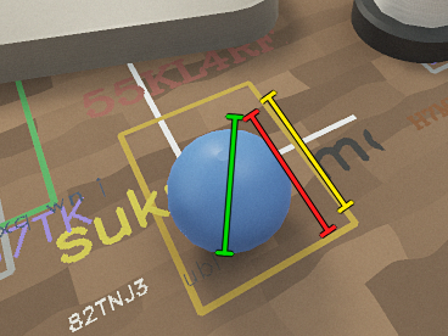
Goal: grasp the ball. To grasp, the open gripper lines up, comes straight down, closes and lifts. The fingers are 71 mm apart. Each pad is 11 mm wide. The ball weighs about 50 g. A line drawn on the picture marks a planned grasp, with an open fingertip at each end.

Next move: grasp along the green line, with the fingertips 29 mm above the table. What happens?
It's held firmly, and lifts cleanly.
